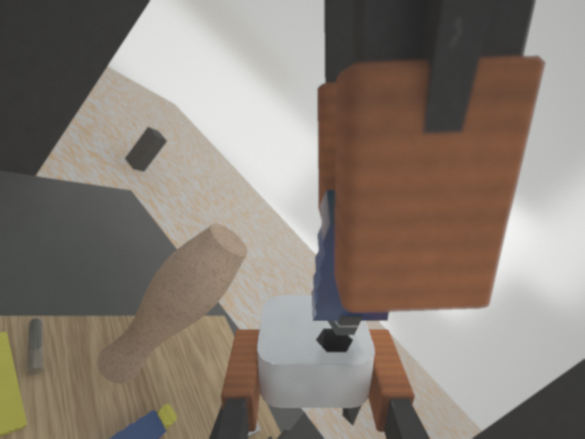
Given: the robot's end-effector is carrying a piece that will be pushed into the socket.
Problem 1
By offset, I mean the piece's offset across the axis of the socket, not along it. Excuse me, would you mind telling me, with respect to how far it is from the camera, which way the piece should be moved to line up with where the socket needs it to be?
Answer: Farther from the camera

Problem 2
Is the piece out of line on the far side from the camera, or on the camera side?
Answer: On the camera side, 1.1 mm.

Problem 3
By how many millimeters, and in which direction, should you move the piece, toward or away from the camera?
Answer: 1.1 mm away from the camera

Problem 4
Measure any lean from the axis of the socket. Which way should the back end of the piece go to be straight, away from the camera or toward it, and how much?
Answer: Away from the camera, 29.8 degrees.

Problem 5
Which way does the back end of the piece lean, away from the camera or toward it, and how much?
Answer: Toward the camera, 29.8 degrees.

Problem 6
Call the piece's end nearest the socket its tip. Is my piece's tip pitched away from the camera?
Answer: Yes.

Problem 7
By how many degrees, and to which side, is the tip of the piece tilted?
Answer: 5.2° to the left

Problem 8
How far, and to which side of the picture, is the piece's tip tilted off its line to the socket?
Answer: 5.2° to the left

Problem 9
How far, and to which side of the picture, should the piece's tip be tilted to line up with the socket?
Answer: 5.2° to the right

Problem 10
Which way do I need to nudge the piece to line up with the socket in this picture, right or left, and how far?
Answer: Left, 2.2 mm
